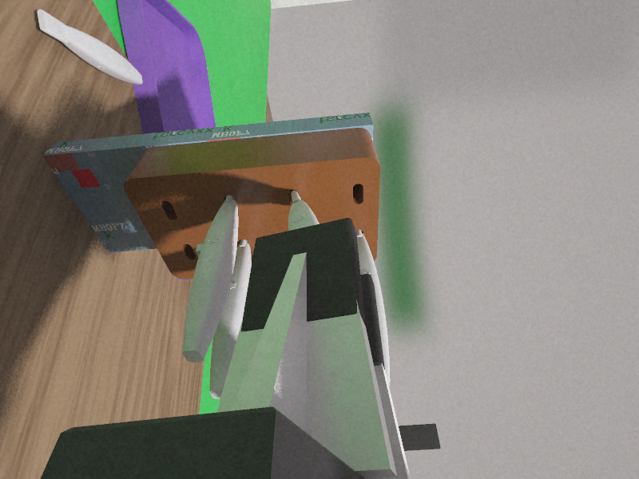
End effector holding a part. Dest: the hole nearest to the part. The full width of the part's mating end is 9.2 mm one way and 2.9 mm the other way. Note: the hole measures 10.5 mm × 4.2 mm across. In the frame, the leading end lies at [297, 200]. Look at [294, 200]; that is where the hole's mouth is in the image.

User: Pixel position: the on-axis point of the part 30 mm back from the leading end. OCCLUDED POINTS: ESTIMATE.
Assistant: [305, 226]
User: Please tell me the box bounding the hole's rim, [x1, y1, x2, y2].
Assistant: [288, 189, 300, 209]
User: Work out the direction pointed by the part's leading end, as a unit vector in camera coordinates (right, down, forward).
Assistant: [-0.14, -0.40, 0.91]
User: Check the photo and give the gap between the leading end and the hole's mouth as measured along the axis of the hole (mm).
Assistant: 2 mm
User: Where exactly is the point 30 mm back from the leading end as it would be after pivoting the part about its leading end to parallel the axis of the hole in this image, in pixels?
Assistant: [296, 250]
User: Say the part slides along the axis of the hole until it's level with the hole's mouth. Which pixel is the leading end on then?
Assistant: [297, 197]
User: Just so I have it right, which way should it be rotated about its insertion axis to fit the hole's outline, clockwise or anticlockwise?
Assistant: Clockwise
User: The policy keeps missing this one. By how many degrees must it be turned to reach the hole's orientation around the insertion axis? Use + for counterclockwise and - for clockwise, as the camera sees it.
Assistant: -19°
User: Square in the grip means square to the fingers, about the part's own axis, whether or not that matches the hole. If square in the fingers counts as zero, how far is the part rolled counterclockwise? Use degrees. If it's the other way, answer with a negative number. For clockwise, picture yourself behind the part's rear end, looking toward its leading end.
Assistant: 4
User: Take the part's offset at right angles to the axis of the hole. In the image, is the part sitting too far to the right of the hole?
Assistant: Yes
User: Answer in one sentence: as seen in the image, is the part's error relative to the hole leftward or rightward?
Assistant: Its error is rightward.
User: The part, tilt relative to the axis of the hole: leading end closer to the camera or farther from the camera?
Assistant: Farther
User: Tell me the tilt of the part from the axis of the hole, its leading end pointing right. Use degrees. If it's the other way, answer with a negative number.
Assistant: -5
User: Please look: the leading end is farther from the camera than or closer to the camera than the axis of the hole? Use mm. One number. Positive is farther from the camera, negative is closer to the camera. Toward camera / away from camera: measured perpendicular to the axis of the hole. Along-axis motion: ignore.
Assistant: -2
